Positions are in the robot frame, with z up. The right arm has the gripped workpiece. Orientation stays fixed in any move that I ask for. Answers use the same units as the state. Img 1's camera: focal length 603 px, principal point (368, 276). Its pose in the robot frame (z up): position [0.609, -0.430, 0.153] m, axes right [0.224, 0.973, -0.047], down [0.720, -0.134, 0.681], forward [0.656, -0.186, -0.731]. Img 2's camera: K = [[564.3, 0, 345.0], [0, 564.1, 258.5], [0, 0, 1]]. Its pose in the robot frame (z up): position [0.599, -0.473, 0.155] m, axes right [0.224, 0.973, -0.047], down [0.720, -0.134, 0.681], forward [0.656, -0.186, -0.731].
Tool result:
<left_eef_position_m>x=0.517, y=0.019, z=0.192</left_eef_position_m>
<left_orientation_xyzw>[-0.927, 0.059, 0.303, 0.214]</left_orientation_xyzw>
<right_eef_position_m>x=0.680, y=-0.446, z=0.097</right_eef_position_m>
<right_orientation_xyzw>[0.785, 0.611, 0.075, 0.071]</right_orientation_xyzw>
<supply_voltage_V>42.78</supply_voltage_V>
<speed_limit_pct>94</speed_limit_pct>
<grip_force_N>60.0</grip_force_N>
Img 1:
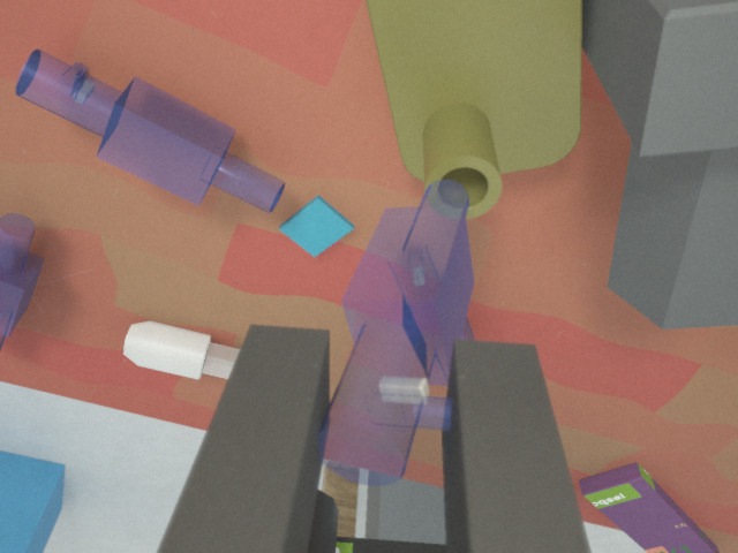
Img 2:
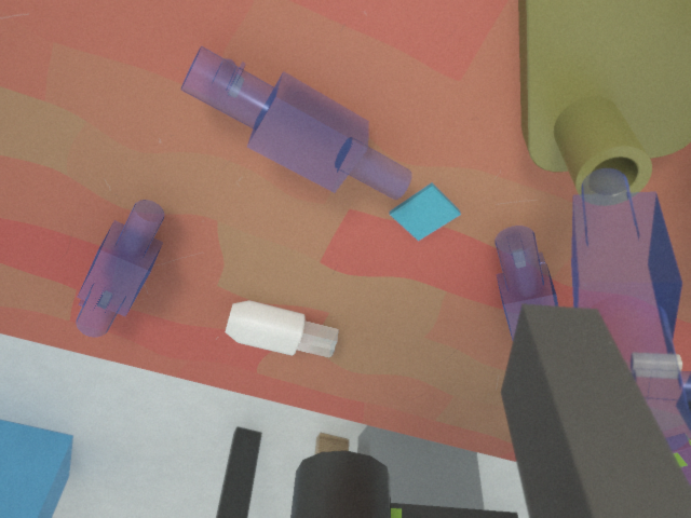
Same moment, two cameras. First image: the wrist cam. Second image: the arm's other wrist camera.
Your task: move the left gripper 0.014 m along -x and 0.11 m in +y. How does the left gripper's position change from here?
x=-0.014, y=0.110, z=0.000

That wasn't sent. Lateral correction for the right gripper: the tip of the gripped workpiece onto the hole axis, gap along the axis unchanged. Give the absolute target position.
x=0.682, y=-0.442, z=0.097

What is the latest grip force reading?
60.0 N
